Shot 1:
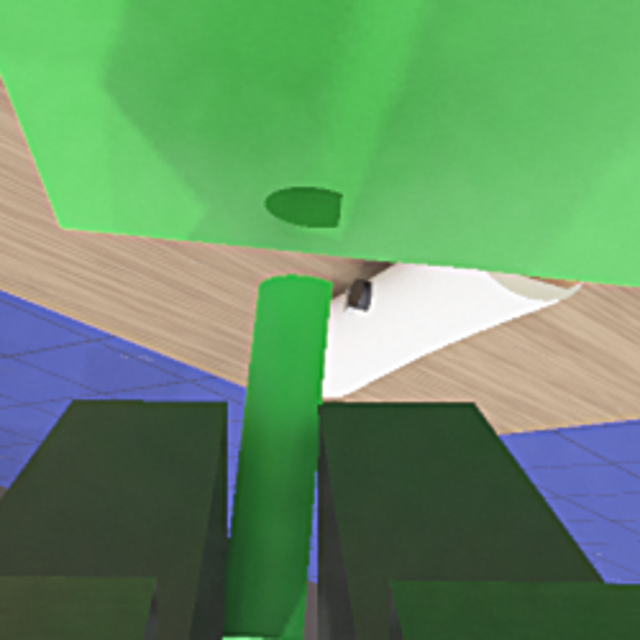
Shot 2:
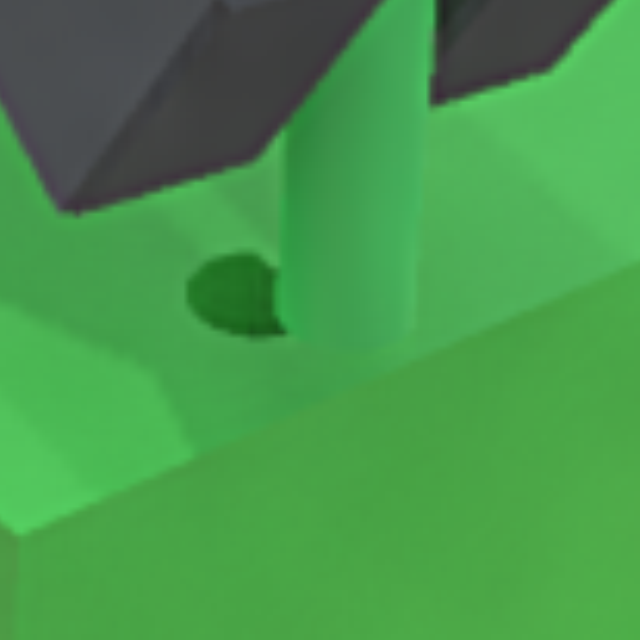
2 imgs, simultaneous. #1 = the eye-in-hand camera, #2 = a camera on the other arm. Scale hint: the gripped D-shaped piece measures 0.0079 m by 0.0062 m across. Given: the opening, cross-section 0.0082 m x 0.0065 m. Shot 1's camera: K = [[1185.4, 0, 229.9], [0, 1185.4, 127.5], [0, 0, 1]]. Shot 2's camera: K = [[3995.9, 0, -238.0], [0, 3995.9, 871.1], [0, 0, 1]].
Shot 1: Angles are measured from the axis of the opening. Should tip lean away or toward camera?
toward
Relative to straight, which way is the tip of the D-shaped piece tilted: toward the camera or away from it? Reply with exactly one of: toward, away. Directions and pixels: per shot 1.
away
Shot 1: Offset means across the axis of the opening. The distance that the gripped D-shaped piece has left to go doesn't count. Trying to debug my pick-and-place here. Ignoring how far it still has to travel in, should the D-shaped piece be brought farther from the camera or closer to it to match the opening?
Closer
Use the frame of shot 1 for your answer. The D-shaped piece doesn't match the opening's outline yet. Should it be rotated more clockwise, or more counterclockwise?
It should be rotated more counterclockwise.
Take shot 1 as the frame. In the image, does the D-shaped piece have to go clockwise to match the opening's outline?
No.
